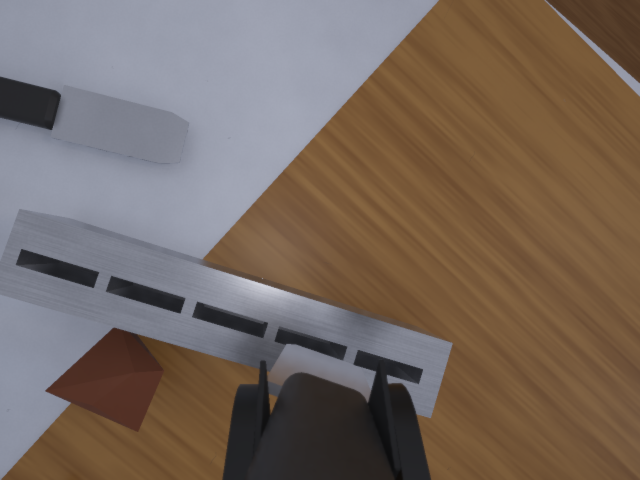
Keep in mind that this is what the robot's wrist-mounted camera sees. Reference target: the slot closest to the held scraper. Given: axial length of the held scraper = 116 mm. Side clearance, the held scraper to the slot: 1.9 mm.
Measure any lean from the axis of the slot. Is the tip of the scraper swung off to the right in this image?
Yes.
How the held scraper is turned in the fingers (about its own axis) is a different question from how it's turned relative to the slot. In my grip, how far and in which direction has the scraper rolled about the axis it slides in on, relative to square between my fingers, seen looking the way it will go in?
18° clockwise
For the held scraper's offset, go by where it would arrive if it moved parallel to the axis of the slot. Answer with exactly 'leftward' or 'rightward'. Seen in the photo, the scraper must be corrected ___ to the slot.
leftward
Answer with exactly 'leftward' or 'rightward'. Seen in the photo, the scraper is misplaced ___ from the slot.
rightward
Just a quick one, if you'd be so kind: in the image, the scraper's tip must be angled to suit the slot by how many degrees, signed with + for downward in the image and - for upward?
-4°
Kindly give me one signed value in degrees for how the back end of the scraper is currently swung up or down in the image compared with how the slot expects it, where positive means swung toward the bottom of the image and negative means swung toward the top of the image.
-4°
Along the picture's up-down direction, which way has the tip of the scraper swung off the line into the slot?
Downward
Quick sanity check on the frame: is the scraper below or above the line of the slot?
Above
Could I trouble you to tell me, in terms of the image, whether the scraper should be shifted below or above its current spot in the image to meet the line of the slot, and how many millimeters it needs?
Below, 2.1 mm
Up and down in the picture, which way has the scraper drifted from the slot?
Up
